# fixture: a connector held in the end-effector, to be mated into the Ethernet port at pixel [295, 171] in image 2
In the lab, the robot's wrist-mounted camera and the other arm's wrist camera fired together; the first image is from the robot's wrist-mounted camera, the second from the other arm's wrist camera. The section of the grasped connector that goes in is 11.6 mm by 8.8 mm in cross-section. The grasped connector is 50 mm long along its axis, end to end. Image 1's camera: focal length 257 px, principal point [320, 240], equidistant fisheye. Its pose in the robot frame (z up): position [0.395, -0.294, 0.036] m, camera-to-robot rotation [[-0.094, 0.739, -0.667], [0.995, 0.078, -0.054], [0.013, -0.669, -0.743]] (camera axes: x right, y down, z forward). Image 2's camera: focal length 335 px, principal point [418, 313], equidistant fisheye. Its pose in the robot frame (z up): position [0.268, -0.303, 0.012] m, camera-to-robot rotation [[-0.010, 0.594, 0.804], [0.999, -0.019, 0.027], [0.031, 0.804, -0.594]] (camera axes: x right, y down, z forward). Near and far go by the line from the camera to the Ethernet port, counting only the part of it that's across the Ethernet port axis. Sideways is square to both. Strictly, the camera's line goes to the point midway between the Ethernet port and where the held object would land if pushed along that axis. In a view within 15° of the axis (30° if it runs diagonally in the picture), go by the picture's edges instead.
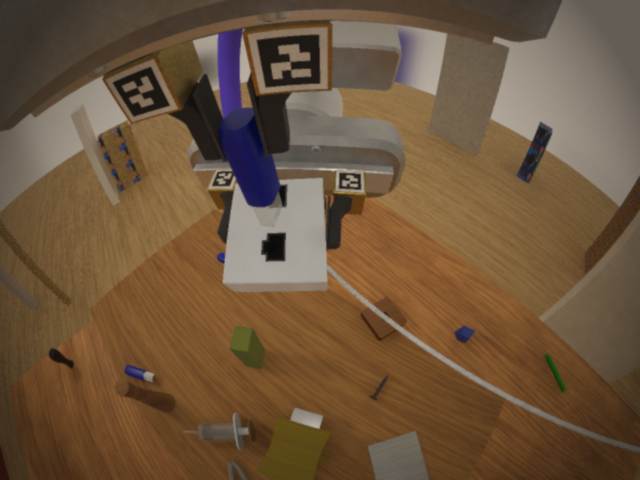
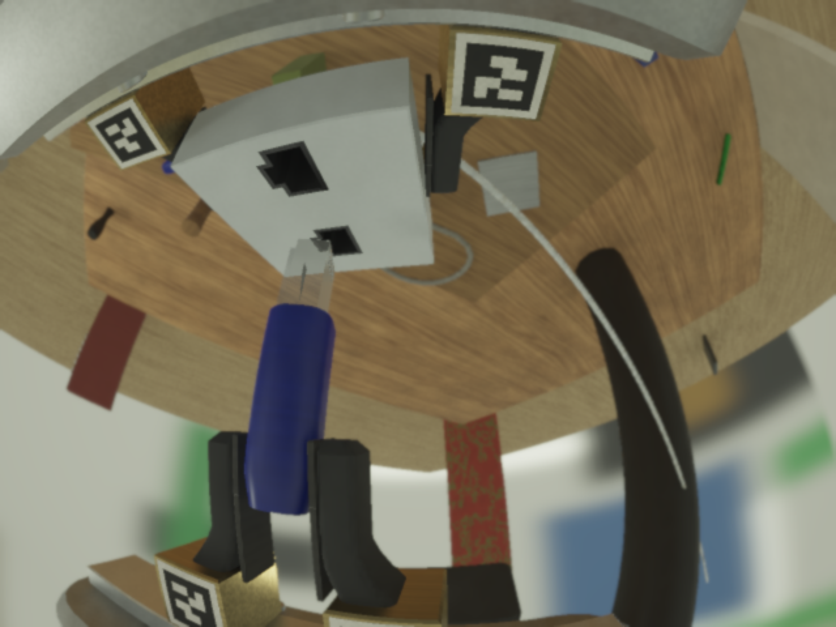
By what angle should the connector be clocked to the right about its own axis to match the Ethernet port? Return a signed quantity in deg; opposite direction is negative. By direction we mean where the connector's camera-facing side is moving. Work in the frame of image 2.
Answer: -14

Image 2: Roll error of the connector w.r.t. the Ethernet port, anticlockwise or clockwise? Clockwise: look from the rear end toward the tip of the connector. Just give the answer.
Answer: clockwise

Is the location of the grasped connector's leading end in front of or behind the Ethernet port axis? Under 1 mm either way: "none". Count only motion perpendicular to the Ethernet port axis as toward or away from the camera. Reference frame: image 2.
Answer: behind

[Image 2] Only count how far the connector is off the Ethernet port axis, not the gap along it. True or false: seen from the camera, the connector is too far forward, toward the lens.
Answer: False

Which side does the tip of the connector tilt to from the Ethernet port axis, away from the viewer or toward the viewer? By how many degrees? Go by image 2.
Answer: 5 deg away

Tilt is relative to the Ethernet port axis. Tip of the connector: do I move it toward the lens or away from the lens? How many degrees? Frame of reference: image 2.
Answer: Toward the lens, 5°

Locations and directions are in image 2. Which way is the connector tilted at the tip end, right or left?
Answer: Right

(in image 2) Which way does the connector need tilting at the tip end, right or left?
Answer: Left
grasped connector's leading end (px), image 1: [271, 215]
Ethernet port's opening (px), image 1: [278, 196]
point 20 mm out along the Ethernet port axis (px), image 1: [271, 170]
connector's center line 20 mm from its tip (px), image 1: [260, 184]
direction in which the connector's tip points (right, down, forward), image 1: [0.07, 0.51, 0.86]
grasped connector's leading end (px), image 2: [317, 255]
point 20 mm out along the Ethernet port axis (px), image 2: [276, 267]
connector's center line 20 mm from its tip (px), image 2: [300, 344]
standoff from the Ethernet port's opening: 9.3 mm
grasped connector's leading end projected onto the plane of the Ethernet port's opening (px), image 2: [322, 218]
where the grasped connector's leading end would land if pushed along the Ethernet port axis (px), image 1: [275, 225]

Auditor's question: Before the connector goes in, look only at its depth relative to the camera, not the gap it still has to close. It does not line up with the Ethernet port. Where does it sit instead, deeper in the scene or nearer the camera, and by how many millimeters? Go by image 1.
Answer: Nearer the camera, 15.5 mm

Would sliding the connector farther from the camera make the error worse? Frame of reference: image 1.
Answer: No
